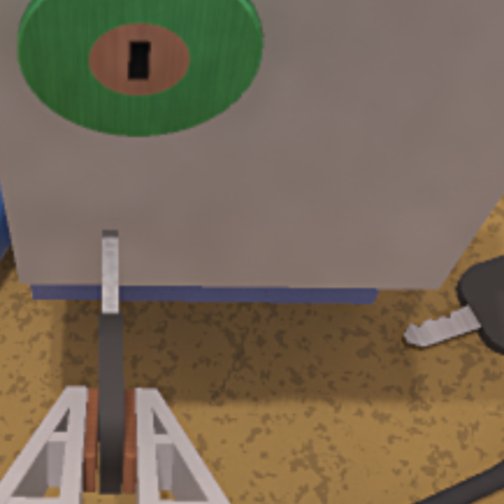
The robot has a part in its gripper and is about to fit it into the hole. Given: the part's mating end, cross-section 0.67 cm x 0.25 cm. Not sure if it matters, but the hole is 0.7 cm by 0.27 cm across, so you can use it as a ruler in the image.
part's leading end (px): [110, 233]
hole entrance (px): [139, 60]
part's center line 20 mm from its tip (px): [110, 340]
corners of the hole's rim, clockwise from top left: [128, 40], [150, 40], [148, 80], [127, 79]
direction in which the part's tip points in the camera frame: [0.01, -0.91, 0.42]
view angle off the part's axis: 58 deg

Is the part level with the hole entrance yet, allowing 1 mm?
yes
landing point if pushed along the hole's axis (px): [110, 232]

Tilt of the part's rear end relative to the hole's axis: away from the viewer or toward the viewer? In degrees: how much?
0 deg

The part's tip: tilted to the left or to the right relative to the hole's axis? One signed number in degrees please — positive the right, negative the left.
-1

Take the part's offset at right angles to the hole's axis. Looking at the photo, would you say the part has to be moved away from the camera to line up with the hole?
No

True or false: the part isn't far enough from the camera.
False
